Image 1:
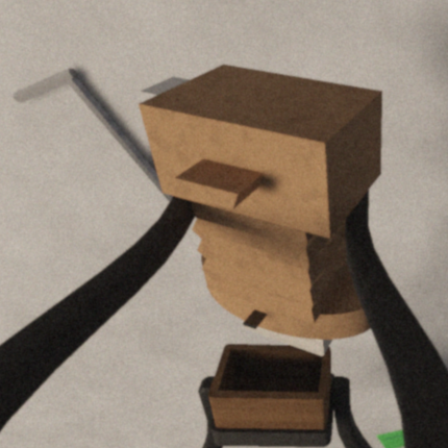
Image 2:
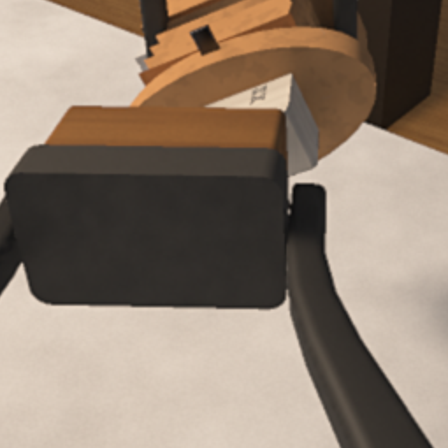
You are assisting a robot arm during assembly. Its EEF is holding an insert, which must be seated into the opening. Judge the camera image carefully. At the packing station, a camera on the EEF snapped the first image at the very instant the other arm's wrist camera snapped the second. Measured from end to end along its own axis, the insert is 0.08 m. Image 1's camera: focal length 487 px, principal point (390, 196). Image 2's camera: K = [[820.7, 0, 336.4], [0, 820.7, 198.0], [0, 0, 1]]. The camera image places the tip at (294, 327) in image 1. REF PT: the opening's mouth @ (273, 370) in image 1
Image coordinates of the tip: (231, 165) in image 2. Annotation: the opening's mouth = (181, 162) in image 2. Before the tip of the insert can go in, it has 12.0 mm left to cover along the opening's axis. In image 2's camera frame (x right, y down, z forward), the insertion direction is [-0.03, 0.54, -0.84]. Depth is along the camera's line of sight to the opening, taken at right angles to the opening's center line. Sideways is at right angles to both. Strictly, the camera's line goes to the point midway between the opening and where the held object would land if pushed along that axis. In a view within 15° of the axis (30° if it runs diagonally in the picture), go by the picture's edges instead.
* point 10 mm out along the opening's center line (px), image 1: (270, 349)
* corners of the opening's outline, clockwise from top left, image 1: (230, 349), (323, 351), (318, 392), (217, 390)
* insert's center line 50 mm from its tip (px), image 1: (278, 200)
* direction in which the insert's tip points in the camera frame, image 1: [-0.03, 0.83, 0.55]
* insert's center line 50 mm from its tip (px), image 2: (254, 57)
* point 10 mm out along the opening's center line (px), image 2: (192, 134)
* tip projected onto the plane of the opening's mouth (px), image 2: (222, 199)
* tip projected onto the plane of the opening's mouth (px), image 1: (295, 352)
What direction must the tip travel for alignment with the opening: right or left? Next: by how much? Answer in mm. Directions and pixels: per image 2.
left, 9 mm
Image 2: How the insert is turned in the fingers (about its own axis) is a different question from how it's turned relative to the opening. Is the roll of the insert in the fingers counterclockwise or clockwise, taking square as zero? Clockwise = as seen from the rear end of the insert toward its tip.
clockwise
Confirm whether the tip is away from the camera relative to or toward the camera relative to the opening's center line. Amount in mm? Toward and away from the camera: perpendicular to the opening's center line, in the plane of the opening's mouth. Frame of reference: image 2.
away, 5 mm
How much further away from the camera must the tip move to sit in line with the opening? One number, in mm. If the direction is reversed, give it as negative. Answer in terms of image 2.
-5
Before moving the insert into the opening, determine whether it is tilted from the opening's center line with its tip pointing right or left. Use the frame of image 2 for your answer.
right
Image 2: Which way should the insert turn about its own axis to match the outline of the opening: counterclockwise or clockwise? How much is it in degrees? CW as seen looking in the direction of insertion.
counterclockwise, 22 deg
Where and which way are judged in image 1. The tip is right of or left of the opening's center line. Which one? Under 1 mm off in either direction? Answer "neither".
right
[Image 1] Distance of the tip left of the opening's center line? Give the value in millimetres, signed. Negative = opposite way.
-8
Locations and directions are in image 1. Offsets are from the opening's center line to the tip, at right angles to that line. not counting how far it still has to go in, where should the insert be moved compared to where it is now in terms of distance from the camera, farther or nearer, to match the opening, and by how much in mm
nearer, 6 mm
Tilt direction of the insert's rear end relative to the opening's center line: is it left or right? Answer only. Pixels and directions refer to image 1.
left
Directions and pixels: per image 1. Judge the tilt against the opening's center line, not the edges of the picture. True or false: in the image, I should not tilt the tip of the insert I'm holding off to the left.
False
